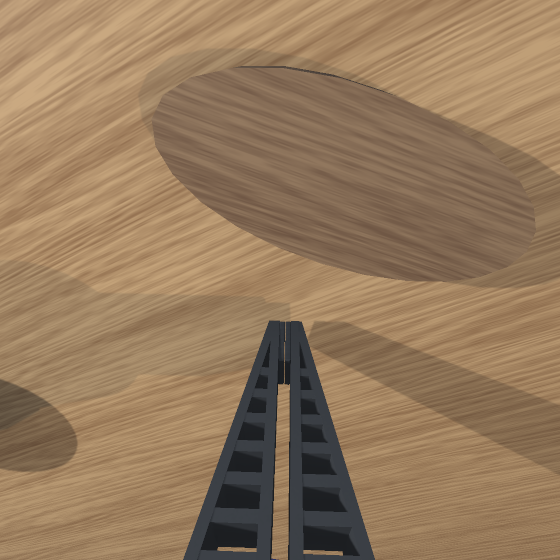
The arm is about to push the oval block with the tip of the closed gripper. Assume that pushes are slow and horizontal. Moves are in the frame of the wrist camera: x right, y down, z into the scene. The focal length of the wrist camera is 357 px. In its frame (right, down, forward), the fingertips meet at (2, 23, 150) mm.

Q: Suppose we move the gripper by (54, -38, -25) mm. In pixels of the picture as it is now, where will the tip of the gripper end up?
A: (440, 236)

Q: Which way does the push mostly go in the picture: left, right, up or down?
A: right

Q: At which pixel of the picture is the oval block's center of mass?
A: (350, 180)

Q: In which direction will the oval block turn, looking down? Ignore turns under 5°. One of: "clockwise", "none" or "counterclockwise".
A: counterclockwise

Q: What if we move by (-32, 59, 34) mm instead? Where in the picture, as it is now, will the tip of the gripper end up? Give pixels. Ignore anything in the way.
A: (222, 437)
